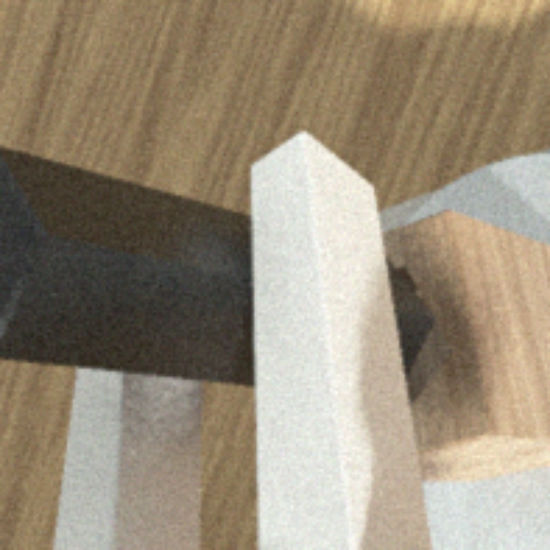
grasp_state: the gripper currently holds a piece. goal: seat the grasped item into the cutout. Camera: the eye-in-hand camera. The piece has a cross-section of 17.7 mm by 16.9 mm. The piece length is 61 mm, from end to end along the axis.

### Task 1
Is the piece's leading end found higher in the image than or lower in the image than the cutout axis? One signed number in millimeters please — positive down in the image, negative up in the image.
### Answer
-2.0

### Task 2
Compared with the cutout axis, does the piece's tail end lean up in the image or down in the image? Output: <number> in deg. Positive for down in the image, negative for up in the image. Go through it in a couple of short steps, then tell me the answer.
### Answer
Tip at (370, 329)
50 mm back along its center line: (61, 271)
If it were straight, that would be at (61, 271)
The difference has a component of 0.0 px down in the image
At about 11.34 px/mm, that's 0.0 / 11.34 = 0.0 mm
Its tail end leans asin(0.0 / 50) = 0° that way
Answer: 0

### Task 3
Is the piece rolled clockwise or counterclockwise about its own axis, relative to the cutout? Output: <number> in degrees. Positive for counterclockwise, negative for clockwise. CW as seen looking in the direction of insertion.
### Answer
+11

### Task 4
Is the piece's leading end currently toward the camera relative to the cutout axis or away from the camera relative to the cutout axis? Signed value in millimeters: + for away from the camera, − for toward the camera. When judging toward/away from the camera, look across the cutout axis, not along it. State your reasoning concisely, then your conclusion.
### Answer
Tip at (370, 329), cutout at (374, 347)
Gap along the axis ≈ 7.4 mm
Pushed straight in, it lands at (402, 335)
Its miss has a component of 25.8 px toward the camera
Scale that way ≈ 6.84 px/mm
Offset = 25.8 / 6.84 = 3.8 mm
Answer: -3.8
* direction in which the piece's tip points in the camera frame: [0.63, 0.16, 0.76]
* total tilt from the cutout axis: 0 deg
